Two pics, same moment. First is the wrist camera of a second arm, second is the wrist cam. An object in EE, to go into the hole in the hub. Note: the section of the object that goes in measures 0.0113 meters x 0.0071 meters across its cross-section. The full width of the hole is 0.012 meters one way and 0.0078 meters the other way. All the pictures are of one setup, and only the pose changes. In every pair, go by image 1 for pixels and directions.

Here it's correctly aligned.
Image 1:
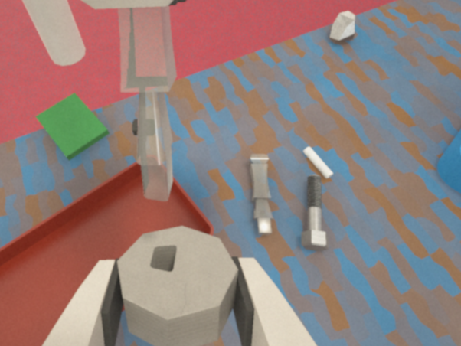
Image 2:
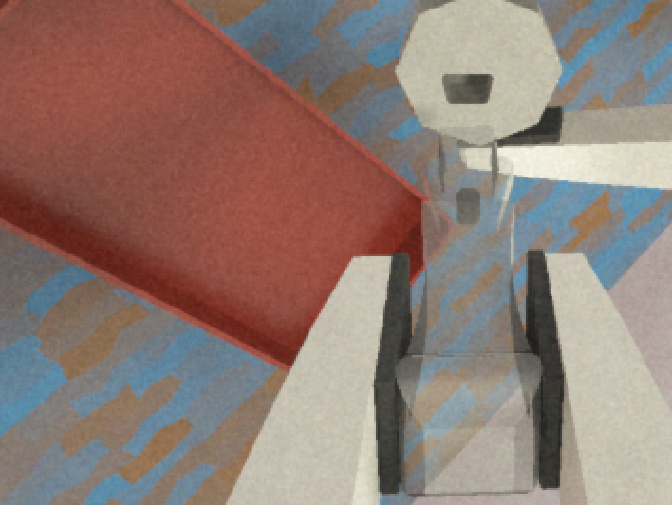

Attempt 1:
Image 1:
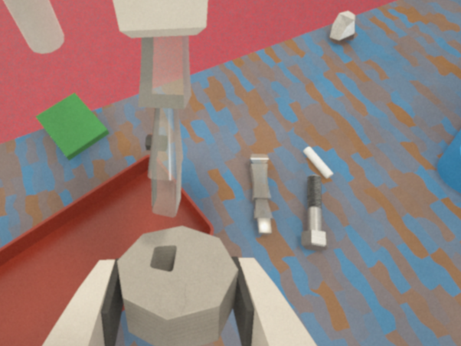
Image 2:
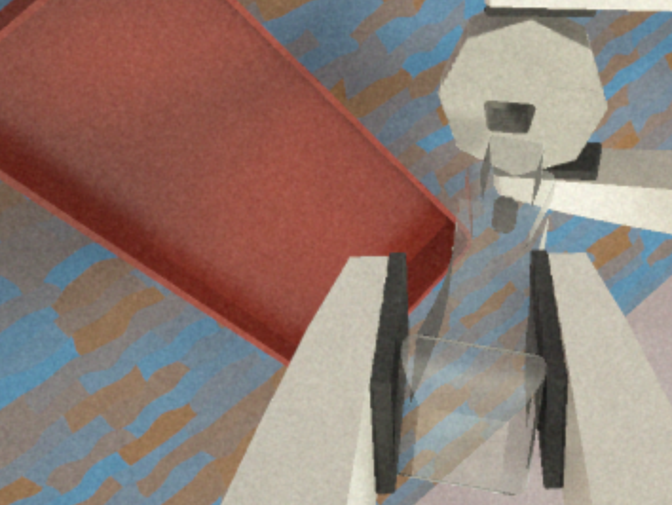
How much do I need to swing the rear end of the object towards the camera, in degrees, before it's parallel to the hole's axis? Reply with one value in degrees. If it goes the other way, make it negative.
+3.9
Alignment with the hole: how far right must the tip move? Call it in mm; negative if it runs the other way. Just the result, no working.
-2.0
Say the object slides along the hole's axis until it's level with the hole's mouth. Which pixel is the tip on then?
[169, 261]

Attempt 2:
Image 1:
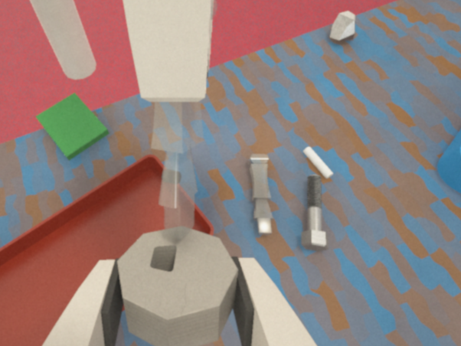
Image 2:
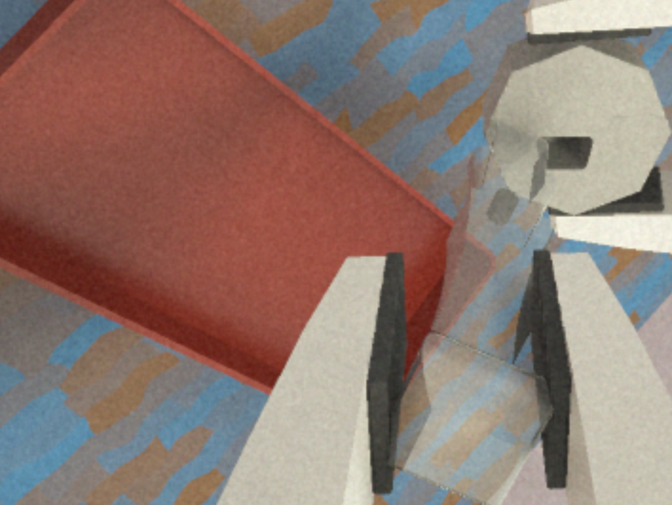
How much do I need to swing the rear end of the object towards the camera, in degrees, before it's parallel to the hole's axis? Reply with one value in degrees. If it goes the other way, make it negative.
+8.4
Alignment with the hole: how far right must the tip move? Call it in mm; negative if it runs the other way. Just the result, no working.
-5.7
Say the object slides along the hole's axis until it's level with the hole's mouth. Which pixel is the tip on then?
[179, 237]

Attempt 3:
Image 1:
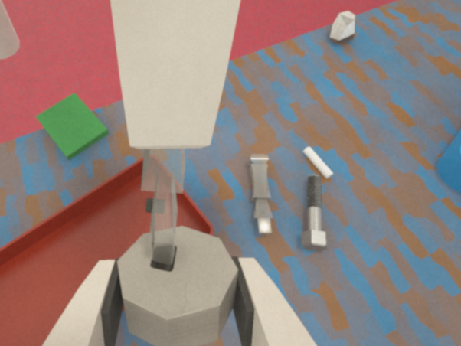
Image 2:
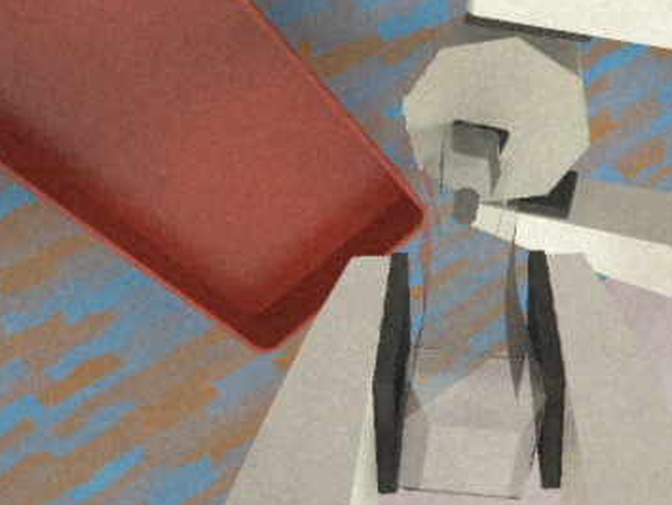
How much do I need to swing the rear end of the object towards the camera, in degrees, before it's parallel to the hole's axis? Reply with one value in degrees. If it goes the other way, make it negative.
-5.2
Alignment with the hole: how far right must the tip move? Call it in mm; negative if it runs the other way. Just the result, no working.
-0.1
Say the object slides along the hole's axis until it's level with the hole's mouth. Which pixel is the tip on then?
[163, 252]

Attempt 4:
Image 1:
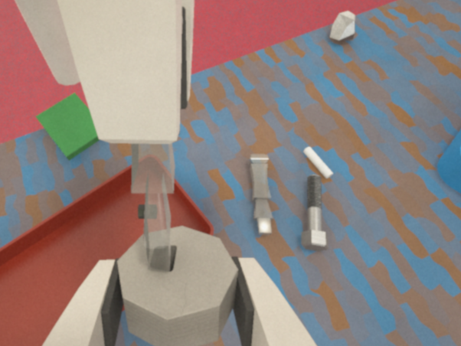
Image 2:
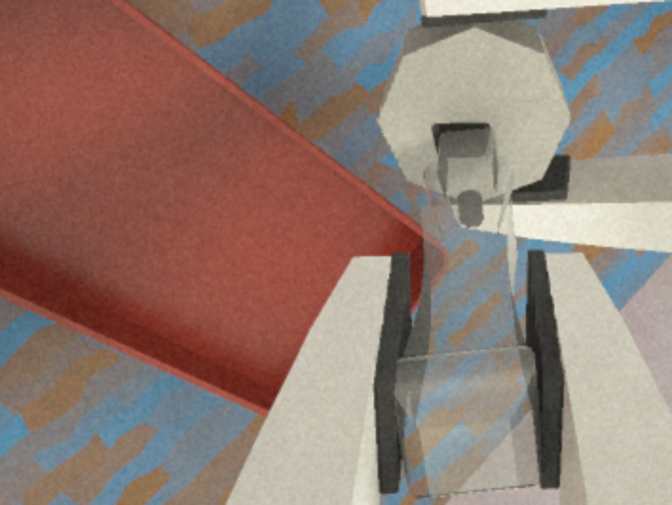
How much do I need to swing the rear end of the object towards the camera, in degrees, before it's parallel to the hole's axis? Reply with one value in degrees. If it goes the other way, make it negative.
0.0
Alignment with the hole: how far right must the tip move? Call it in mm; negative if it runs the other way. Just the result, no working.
+1.4
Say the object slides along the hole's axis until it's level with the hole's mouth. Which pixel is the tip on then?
[159, 260]
